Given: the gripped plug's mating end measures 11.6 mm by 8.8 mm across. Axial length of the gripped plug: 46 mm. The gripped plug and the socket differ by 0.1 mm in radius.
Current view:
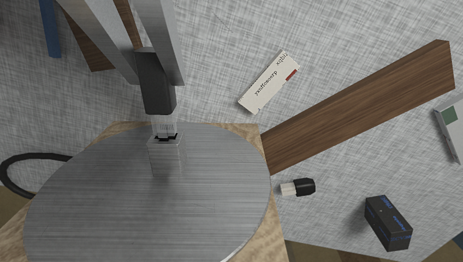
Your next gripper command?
It's lined up and straight, so slide it straight in.
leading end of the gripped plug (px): (165, 133)
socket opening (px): (166, 136)
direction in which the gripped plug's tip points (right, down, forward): [-0.02, 0.87, 0.49]
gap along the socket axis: 1.9 mm
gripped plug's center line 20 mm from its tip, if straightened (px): (160, 100)
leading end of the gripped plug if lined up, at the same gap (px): (165, 133)
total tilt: 0°
